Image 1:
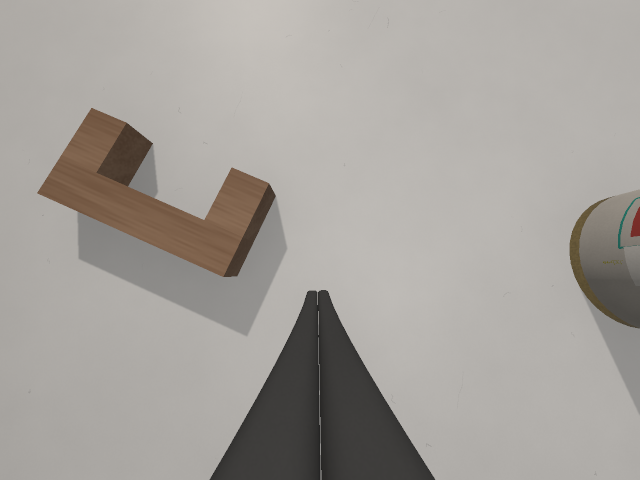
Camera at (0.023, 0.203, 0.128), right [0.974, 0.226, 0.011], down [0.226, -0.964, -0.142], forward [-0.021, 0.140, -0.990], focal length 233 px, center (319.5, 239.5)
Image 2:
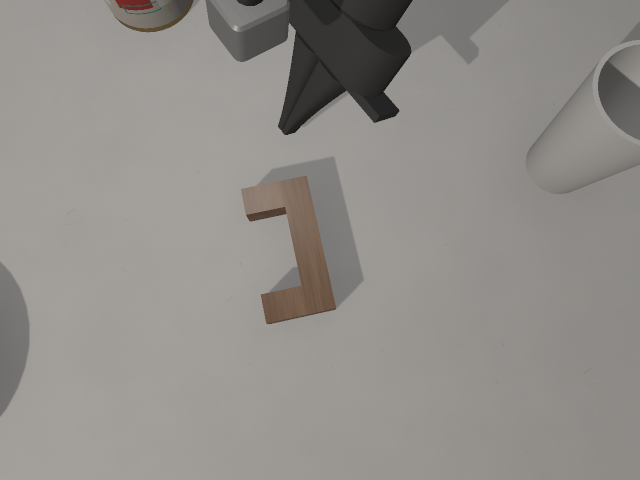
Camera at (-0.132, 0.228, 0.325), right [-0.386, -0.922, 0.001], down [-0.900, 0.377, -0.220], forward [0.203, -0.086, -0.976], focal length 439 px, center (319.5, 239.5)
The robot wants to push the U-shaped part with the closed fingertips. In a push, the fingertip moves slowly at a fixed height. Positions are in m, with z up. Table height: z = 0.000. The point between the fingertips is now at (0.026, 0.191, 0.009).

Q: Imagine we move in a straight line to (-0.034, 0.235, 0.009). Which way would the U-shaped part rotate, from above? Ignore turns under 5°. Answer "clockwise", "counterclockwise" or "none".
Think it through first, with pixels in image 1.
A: The push goes from (317, 299) to (227, 190).
In image 1, it goes mostly up.
The center of mass is at (161, 203).
The push's line passes right of the center of mass.
Pushing up, right of the center of mass, turns it counterclockwise.
Answer: counterclockwise
